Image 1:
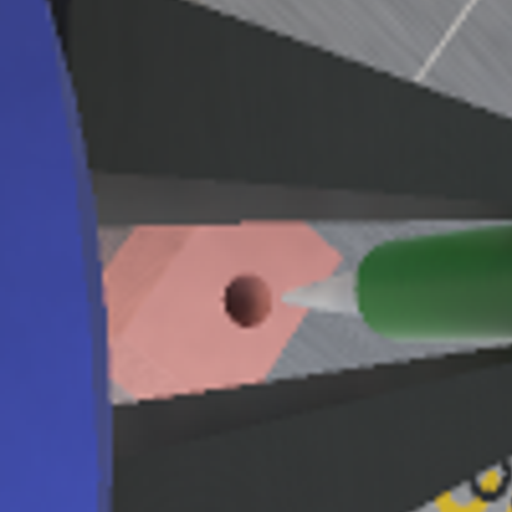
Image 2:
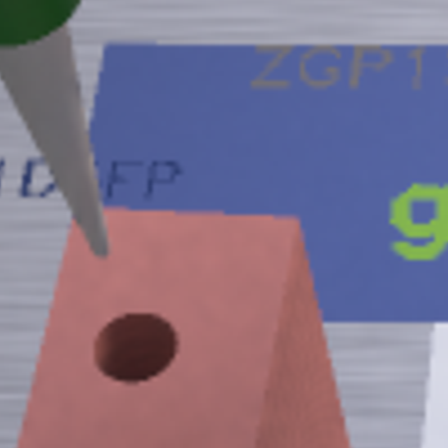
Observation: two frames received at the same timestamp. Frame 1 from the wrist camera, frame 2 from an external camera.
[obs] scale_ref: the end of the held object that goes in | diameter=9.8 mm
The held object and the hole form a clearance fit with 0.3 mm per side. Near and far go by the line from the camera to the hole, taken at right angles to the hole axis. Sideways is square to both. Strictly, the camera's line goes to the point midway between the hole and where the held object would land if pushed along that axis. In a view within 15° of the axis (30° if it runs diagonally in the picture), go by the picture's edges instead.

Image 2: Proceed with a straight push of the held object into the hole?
Yes. It's lined up and straight, so push it straight in.

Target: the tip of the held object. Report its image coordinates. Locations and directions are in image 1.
(285, 297)

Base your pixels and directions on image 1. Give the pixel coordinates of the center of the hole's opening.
(248, 300)

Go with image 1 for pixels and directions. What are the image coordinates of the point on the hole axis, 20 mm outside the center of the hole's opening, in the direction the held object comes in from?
(288, 296)

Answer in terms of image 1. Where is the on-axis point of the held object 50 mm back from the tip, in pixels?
(424, 287)

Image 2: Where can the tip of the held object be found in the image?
(102, 251)

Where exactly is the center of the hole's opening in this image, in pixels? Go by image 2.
(135, 347)

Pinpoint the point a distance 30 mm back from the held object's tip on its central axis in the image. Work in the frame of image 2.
(39, 74)

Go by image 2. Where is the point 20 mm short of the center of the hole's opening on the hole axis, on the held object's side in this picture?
(100, 244)

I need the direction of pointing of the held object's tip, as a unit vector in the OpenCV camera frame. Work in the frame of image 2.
[0.05, 0.50, 0.86]

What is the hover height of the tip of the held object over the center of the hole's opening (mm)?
19 mm

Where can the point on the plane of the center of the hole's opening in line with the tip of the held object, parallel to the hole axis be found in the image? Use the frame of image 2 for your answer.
(134, 346)

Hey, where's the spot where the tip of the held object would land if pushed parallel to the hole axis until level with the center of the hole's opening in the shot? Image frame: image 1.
(248, 301)

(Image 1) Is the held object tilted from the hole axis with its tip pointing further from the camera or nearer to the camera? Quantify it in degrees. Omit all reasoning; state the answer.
nearer, 0.2°
